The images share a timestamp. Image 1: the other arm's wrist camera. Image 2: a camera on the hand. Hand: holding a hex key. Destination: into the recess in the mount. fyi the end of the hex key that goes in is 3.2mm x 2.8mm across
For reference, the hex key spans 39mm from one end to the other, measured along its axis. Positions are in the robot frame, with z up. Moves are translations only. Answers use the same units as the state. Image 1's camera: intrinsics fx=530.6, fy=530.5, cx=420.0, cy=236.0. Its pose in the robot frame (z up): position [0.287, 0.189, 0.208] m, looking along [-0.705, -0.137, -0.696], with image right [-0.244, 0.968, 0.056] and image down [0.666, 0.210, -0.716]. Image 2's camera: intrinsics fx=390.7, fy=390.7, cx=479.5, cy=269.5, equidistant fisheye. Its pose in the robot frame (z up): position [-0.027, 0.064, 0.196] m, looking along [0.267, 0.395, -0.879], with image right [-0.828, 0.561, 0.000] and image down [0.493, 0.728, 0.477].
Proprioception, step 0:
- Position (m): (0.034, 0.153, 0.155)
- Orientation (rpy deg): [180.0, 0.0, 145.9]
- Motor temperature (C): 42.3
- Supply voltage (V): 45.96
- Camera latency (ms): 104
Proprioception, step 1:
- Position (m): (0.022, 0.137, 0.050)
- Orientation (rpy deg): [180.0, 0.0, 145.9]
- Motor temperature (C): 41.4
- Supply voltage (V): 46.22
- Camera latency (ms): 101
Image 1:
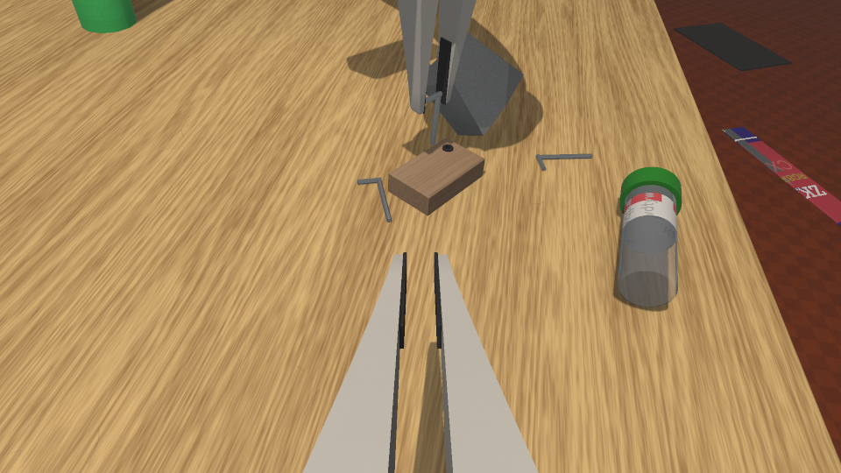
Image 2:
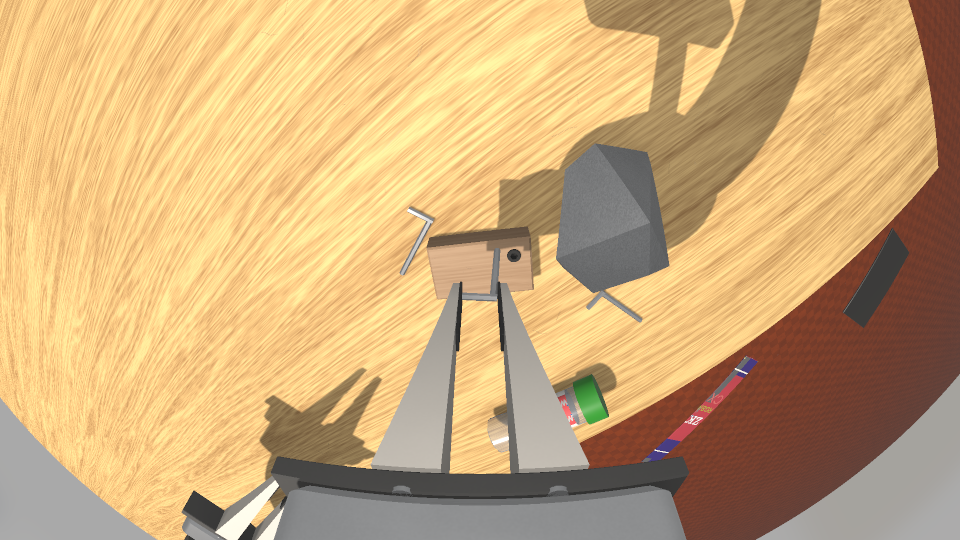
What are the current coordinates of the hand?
(0.022, 0.137, 0.050)

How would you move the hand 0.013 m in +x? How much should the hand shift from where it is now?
(0.013, 0.000, 0.000)

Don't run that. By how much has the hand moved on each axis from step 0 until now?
(-0.012, -0.016, -0.105)
